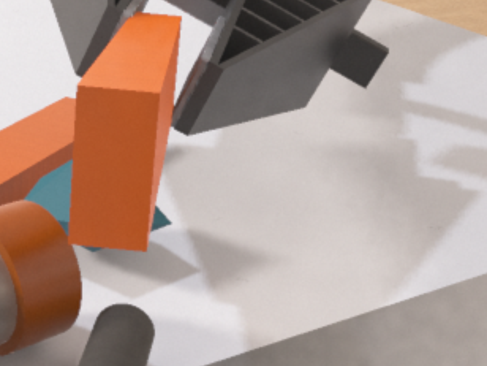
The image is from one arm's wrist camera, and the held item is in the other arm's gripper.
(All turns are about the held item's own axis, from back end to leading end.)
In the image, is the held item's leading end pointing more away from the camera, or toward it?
toward
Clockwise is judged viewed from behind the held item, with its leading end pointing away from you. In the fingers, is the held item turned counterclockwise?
no
